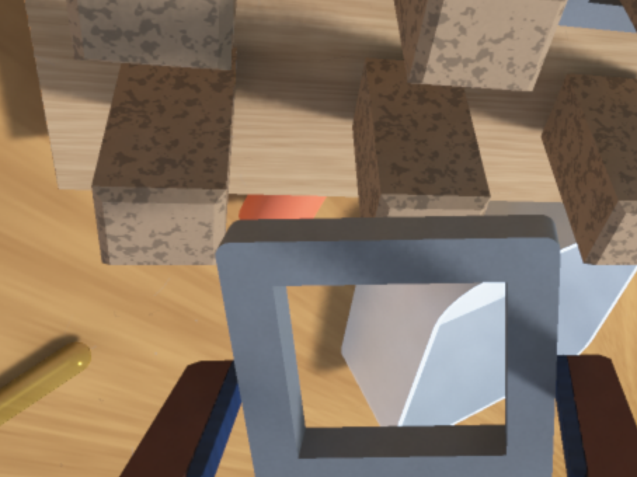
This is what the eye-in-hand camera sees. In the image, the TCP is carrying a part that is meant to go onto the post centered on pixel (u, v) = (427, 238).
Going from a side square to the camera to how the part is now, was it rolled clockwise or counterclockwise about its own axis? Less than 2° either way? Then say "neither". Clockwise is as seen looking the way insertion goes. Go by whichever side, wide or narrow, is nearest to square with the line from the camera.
counterclockwise

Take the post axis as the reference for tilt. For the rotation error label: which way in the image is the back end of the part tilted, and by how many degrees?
Left, 8°

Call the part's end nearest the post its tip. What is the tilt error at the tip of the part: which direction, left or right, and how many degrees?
Right, 8°

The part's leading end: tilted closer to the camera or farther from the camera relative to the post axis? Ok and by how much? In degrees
farther, 21°

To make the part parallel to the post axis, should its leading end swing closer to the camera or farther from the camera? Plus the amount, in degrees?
closer, 21°

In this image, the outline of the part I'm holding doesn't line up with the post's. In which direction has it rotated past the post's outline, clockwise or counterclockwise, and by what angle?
Counterclockwise, 13°.

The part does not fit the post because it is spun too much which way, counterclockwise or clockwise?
counterclockwise

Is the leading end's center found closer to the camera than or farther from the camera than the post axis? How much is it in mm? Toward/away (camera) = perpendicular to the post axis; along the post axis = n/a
closer, 24.1 mm
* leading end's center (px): (399, 346)
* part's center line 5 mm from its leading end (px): (397, 369)
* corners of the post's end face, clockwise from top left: (389, 208), (481, 210), (460, 265), (375, 265)
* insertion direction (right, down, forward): [-0.17, -0.69, 0.71]
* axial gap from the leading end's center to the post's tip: 37.5 mm
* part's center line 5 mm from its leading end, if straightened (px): (403, 376)
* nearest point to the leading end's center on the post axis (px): (454, 406)
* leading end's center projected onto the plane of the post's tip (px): (379, 168)
